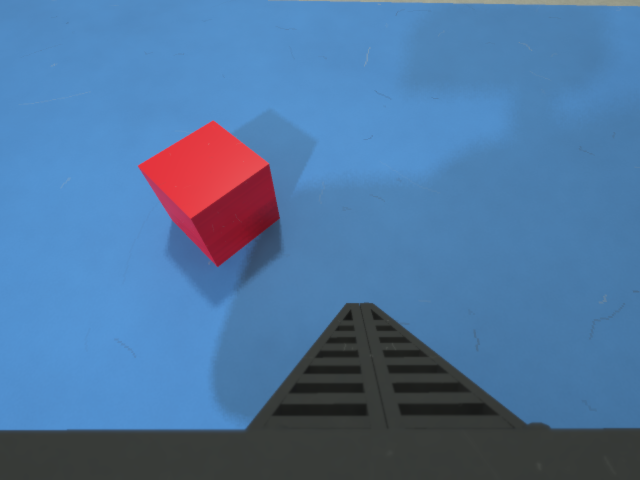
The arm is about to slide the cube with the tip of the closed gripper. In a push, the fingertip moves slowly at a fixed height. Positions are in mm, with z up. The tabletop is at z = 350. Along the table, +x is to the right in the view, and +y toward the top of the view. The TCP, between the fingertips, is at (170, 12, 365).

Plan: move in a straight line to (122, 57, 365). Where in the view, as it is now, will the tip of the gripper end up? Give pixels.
(227, 206)

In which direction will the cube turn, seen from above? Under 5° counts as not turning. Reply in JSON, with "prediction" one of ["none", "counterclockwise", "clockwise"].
{"prediction": "none"}

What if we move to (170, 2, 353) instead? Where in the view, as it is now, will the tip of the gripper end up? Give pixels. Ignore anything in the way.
(358, 361)

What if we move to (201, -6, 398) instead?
(528, 346)
